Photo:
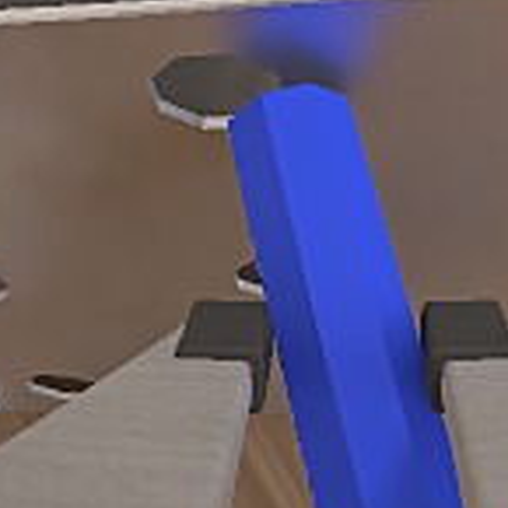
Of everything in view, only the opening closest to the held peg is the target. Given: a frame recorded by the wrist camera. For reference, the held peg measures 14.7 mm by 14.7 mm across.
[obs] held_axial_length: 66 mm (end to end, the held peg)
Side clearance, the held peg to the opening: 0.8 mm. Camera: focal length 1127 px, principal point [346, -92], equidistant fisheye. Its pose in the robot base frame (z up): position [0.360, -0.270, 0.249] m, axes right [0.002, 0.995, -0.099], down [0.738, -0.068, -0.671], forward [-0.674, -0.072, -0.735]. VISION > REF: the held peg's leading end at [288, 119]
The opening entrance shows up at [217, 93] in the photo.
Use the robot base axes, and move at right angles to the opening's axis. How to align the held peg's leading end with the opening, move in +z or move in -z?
+z
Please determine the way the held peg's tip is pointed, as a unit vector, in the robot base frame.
[-0.97, -0.23, 0.01]
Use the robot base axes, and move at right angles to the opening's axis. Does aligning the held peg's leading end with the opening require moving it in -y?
Yes
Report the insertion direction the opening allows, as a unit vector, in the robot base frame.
[-1.00, -0.02, 0.00]
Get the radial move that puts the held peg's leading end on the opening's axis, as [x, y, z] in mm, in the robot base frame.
[0.1, -8.6, 2.0]
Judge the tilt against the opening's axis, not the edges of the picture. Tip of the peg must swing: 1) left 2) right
2
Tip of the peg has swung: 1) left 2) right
1
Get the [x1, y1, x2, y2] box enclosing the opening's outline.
[148, 54, 285, 128]
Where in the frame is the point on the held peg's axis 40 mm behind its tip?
[368, 427]
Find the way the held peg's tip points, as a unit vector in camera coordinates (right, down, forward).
[-0.23, -0.71, 0.67]
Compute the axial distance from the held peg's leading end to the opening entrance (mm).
3.2 mm
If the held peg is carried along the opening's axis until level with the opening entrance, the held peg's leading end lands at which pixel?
[288, 97]
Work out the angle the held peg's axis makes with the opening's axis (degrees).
12 deg
